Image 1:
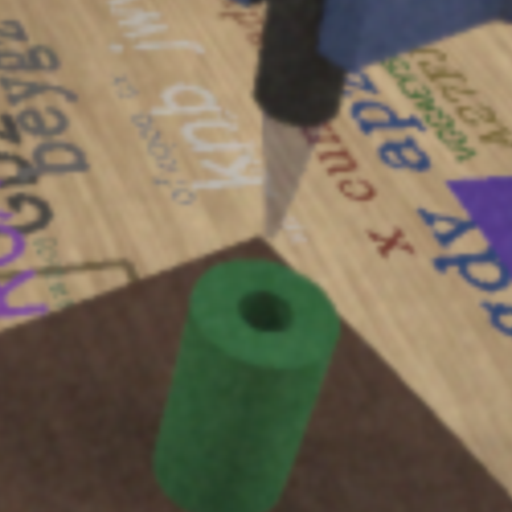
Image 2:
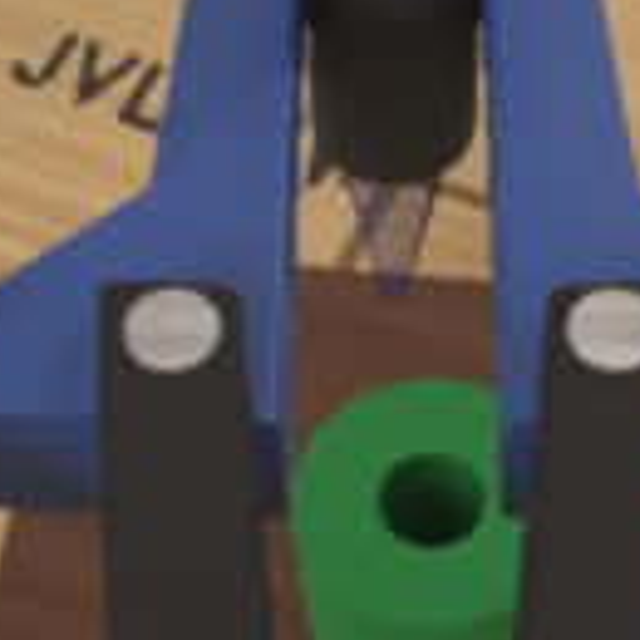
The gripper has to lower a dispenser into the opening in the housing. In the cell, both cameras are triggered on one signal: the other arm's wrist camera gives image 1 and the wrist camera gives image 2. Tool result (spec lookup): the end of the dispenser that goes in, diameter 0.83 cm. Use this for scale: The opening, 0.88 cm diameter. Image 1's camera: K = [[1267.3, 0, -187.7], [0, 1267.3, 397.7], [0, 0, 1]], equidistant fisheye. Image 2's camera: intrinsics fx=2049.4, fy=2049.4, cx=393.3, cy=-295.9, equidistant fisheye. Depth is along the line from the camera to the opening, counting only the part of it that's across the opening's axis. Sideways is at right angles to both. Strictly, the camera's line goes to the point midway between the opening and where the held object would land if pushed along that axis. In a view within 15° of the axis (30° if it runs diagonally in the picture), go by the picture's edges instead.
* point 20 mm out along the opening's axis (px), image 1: (295, 205)
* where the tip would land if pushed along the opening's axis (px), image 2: (402, 419)
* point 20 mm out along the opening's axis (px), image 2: (426, 379)
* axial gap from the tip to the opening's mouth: 19.8 mm
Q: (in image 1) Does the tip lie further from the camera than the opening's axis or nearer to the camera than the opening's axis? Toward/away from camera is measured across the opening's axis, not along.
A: nearer
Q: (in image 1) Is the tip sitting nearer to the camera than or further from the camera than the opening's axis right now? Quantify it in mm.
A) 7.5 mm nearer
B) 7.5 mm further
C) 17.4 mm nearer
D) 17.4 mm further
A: A
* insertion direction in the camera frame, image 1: [0.04, 0.67, 0.74]
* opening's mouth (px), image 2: (431, 499)
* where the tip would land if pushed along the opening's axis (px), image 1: (241, 341)
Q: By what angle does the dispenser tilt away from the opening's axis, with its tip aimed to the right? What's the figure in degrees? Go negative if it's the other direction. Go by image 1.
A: 2
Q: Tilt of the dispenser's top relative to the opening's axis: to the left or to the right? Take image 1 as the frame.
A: left
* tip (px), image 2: (393, 294)
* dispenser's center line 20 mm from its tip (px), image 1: (294, 108)
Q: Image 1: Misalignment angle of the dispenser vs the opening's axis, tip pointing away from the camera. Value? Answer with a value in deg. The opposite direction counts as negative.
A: 0
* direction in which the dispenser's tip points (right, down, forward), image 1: [0.08, 0.68, 0.73]
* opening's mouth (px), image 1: (266, 311)
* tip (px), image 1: (270, 235)
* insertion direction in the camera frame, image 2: [0.03, 0.75, 0.66]
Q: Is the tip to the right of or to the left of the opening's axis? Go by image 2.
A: left
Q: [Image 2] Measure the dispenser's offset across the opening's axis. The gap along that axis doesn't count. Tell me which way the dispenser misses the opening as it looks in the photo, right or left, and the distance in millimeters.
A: Left, 2.0 millimeters
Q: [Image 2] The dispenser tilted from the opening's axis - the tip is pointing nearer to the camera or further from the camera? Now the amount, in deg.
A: 1° nearer
